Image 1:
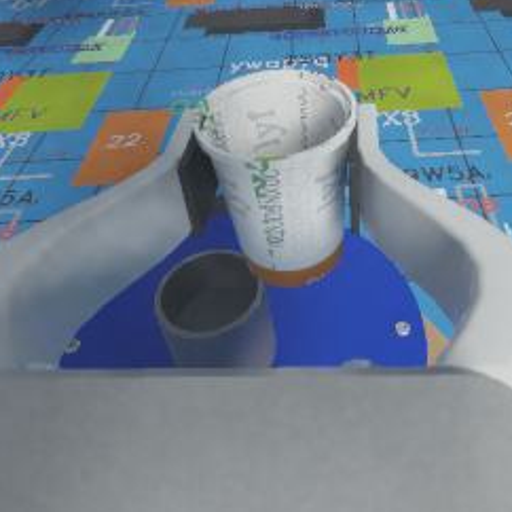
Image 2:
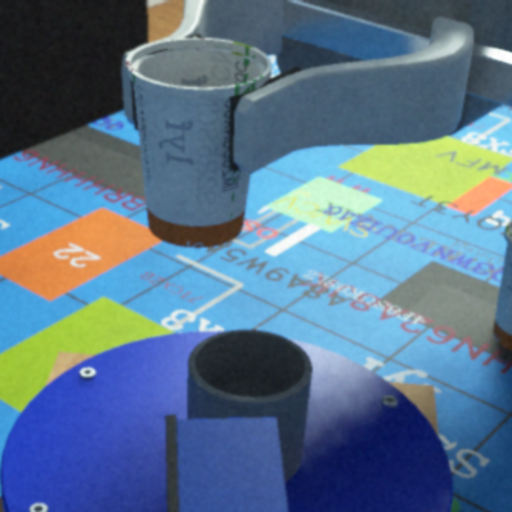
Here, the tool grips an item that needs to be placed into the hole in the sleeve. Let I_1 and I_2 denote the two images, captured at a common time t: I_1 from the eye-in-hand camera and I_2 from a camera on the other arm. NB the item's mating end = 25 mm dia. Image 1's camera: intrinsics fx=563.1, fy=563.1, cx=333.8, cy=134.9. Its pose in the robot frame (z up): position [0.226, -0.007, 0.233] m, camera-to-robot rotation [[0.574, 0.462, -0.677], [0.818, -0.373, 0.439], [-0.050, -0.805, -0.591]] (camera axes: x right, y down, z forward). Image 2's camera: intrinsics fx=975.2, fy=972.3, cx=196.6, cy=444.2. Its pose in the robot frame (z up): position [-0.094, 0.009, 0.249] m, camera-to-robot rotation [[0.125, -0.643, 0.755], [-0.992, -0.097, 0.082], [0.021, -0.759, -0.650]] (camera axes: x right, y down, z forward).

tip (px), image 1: (293, 247)
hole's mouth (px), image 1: (209, 289)
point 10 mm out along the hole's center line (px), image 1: (203, 267)
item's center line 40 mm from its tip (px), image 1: (276, 117)
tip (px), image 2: (195, 224)
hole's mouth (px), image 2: (250, 363)
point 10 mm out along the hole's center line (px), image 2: (252, 331)
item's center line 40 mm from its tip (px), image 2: (199, 71)
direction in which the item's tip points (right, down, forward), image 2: [-0.02, 0.76, 0.65]
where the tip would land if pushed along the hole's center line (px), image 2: (193, 309)
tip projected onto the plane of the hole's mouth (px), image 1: (302, 311)

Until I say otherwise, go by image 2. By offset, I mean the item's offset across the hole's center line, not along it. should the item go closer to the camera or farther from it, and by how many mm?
closer to the camera, 24.5 mm

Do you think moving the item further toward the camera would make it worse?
No

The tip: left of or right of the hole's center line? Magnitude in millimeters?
left, 15.8 mm

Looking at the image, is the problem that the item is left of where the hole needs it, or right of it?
It's left of it.
